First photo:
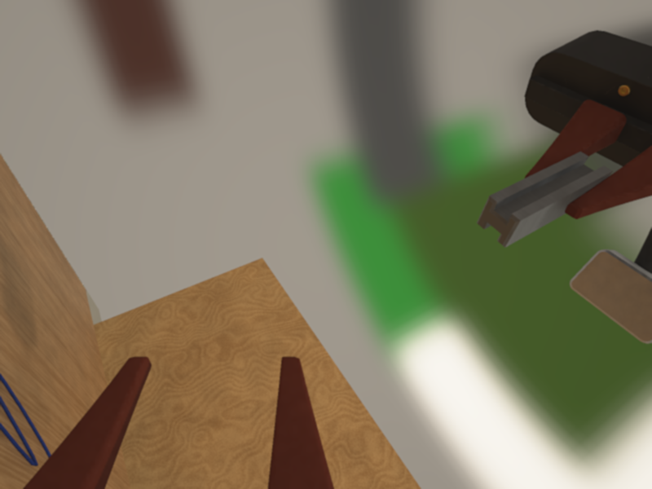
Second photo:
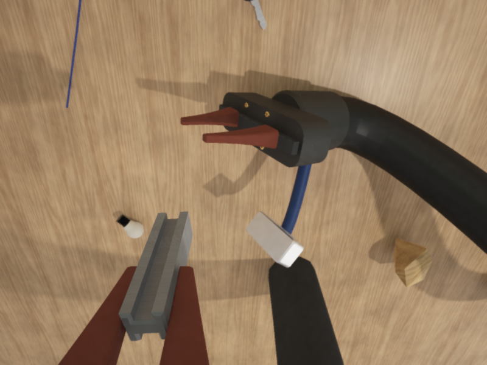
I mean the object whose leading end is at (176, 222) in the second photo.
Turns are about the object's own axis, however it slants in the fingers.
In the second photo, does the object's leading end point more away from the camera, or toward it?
Away
